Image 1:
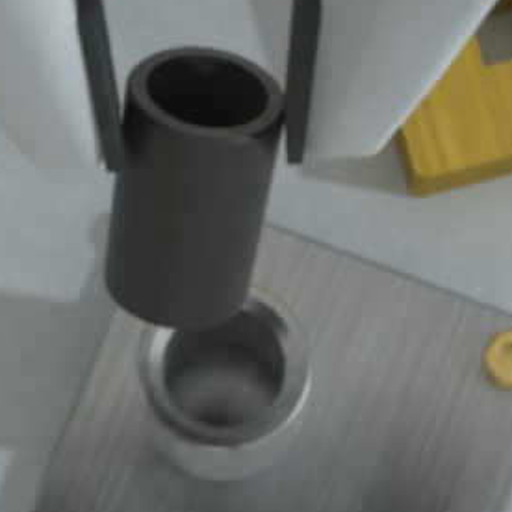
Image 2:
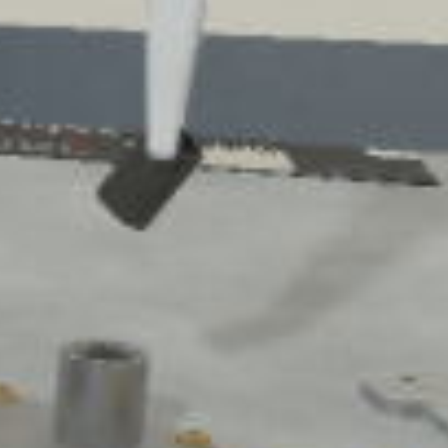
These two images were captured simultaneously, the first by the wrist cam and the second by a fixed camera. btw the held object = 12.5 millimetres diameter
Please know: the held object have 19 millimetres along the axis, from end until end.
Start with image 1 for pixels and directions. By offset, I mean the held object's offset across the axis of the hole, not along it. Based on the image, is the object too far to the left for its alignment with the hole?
Yes

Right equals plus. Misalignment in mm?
-4.0 mm

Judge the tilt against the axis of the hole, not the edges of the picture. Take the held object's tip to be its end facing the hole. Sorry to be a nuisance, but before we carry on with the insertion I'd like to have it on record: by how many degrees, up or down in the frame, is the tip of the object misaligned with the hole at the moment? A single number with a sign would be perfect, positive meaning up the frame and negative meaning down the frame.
-32.3°

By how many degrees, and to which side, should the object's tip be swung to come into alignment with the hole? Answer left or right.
8.7 degrees, right

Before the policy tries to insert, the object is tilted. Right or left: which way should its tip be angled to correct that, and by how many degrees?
Right, 8.7 degrees
